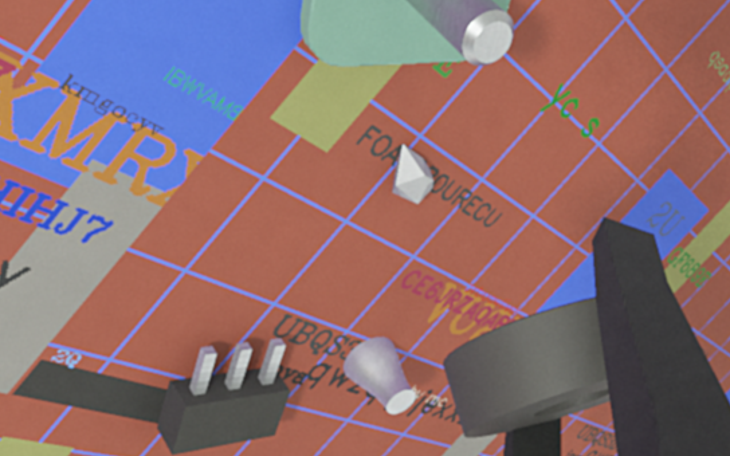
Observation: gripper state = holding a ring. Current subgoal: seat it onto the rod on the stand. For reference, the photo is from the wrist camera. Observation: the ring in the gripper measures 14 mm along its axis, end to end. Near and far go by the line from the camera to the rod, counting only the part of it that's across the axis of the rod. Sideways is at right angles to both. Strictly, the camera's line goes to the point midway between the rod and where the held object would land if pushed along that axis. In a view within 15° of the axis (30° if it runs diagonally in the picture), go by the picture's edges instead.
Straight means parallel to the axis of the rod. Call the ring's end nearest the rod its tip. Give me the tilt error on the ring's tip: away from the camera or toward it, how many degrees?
Toward the camera, 17°

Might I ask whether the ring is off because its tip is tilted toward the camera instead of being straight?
Yes

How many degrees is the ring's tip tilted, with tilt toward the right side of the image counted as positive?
25°

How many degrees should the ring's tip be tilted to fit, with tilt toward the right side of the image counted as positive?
-25°

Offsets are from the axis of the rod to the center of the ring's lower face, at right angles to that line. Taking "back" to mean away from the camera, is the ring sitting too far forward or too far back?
too far forward

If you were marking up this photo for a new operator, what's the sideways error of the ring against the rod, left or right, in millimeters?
Left, 34 mm

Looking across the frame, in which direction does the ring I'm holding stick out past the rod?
To the left.
